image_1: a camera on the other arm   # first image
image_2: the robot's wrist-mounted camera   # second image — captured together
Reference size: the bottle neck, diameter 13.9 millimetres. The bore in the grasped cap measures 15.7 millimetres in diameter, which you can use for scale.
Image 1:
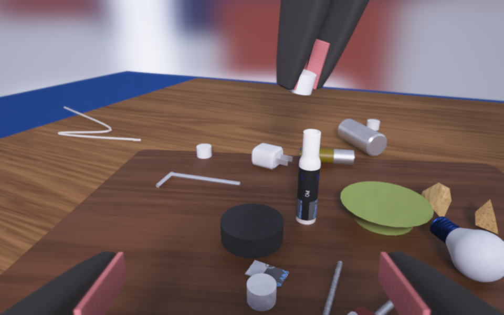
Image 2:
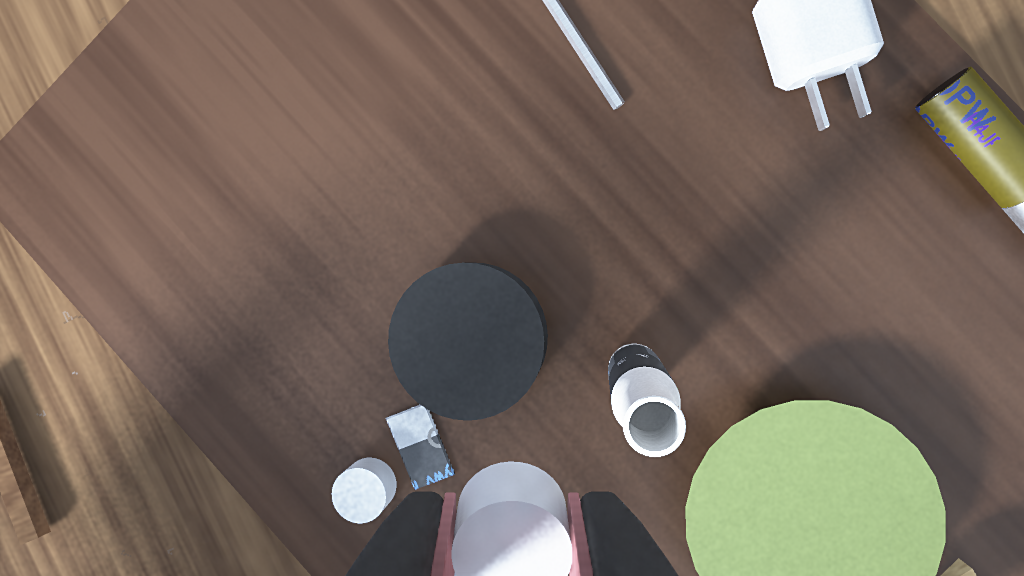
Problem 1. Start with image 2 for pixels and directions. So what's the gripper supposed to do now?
Swing the grasped cap's back end 7° to the left and 11° toward the top of the picture, pivoting on its leading end. Shift the grasped cap 2.77 cm to the right and 0.66 cm toward the top of the picture. Then push it straight on.
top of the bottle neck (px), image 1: (312, 131)
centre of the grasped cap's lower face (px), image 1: (297, 90)
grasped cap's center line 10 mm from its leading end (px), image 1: (301, 76)
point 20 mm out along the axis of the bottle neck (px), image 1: (313, 107)
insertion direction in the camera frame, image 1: [0.00, 0.92, 0.40]
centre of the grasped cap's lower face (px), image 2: (511, 510)
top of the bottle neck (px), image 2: (654, 426)
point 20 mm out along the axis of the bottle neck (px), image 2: (662, 450)
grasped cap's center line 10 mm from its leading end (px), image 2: (511, 543)
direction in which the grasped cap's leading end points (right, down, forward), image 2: [0.00, -0.23, 0.97]
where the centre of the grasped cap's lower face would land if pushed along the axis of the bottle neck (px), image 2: (531, 451)
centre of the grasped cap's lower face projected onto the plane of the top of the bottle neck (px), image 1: (294, 141)
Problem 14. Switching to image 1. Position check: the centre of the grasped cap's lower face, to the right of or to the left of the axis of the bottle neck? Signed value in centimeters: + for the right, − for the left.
-1.27
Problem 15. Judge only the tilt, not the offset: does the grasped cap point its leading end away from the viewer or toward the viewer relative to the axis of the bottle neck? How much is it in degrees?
2° away
